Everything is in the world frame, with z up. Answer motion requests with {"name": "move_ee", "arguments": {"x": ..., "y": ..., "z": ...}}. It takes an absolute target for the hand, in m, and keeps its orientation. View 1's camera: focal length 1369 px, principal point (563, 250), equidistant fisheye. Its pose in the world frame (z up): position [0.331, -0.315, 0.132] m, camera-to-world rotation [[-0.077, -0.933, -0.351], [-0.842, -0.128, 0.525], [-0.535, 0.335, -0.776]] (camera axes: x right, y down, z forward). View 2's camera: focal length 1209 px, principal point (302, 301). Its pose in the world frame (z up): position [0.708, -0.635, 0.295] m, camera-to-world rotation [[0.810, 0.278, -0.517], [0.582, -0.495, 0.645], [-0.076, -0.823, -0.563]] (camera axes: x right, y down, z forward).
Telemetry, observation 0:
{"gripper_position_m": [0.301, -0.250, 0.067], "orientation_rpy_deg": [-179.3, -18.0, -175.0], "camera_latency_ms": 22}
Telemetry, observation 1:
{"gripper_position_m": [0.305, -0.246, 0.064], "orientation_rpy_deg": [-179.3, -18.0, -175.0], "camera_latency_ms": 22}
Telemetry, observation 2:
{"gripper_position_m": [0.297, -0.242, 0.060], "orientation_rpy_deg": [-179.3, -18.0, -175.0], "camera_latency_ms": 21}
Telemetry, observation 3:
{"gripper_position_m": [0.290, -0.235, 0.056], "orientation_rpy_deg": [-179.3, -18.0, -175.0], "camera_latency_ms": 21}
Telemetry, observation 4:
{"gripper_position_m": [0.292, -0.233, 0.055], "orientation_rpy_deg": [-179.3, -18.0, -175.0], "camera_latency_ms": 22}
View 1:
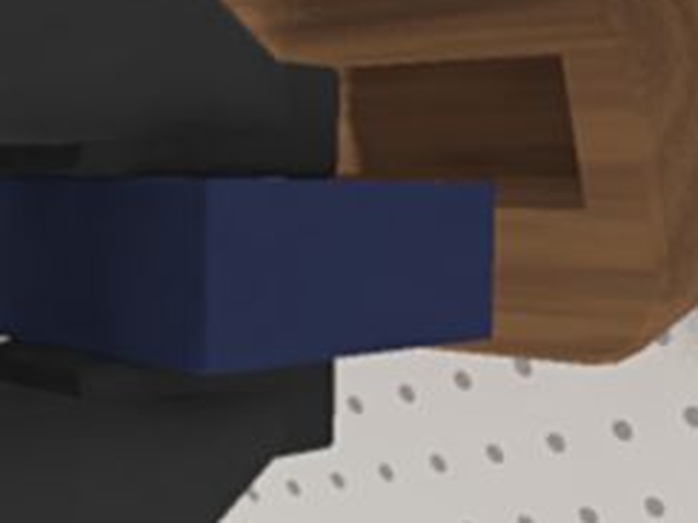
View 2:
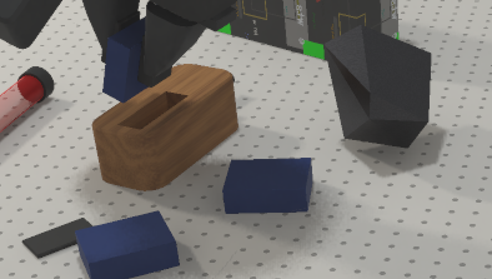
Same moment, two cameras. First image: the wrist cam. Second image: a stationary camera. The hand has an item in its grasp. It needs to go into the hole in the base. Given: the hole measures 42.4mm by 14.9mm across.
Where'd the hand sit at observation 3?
[0.290, -0.235, 0.056]
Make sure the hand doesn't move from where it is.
{"name": "move_ee", "arguments": {"x": 0.292, "y": -0.233, "z": 0.055}}
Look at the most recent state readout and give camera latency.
22 ms
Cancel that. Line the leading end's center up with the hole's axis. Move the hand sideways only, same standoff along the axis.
{"name": "move_ee", "arguments": {"x": 0.299, "y": -0.231, "z": 0.055}}
